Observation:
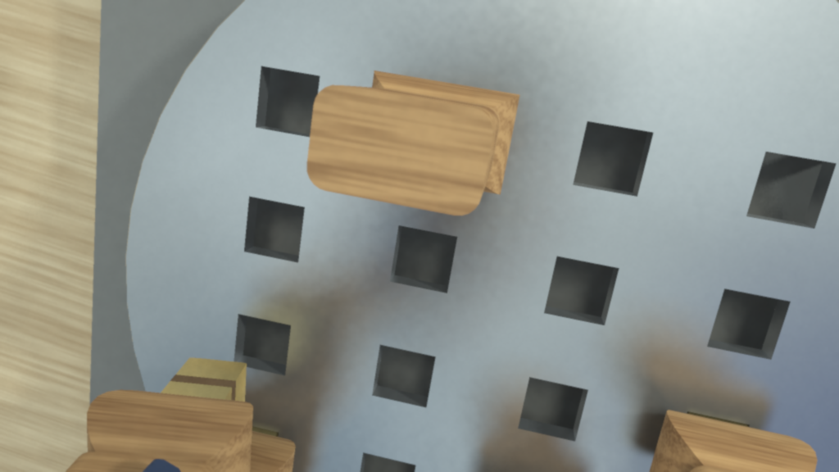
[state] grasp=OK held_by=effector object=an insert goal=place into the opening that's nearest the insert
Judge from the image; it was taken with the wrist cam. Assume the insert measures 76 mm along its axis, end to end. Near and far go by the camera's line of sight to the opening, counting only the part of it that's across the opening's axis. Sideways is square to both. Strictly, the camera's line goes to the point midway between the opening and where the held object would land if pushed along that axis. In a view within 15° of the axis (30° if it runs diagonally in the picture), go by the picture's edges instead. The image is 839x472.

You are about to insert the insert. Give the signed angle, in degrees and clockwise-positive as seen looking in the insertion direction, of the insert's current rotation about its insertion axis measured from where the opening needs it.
-3°
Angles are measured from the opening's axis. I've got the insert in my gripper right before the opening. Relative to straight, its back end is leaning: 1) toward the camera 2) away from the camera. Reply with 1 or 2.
1
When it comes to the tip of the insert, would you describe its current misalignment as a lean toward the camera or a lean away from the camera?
Away
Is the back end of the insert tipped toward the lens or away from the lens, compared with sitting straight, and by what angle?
Toward the lens, 5°
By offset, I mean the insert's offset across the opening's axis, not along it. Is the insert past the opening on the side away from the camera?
Yes
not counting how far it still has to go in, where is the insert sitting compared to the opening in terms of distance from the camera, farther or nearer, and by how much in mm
farther, 8 mm
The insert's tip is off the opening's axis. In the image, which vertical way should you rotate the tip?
Down
